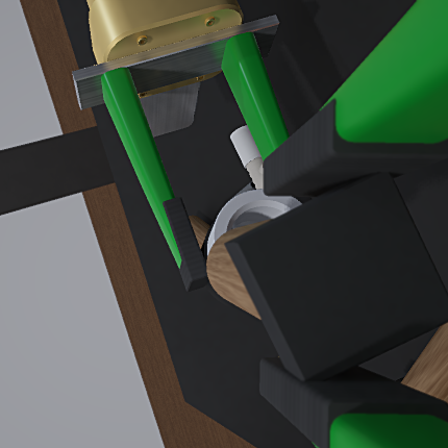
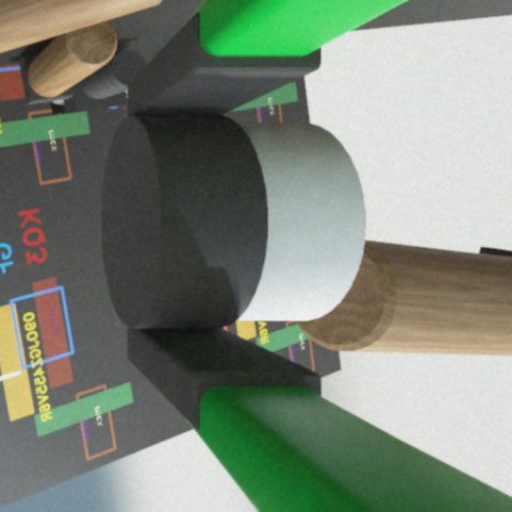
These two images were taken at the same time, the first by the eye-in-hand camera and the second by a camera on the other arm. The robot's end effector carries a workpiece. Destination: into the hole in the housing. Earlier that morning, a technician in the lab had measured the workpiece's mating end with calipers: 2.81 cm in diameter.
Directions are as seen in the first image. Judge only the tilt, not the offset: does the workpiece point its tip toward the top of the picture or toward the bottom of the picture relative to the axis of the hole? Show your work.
Tip at (244, 265)
50 mm back along its center line: (284, 271)
If it were straight, that would be at (284, 213)
The difference has a component of 55.3 px toward the bottom of the picture
At about 3.64 px/mm, that's 55.3 / 3.64 = 15.2 mm
Its tail end leans asin(15.2 / 50) = 18° that way, so its tip points toward the top of the picture
Final answer: up

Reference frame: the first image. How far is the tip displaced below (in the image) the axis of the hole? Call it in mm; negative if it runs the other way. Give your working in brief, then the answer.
Tip at (244, 265), hole at (266, 237)
Gap along the axis ≈ 16.8 mm
Pushed straight in, it lands at (235, 277)
Its miss has a component of 39.6 px toward the bottom of the picture
Scale that way ≈ 2.4 px/mm
Offset = 39.6 / 2.4 = 16.5 mm
Final answer: 16.5

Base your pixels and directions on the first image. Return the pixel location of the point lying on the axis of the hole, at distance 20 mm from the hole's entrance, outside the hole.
(280, 219)

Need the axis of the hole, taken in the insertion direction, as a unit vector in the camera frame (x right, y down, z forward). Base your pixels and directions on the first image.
[0.02, 0.25, 0.97]

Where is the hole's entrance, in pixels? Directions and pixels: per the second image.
(293, 221)

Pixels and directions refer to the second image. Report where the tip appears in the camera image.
(331, 292)

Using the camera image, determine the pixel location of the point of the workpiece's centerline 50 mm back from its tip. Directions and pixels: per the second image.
(466, 302)

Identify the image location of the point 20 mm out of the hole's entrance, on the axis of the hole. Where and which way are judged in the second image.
(382, 221)

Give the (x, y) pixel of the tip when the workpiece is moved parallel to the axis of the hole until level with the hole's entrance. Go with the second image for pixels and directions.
(264, 293)

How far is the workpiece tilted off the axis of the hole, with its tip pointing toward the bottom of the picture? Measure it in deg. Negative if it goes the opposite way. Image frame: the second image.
-4
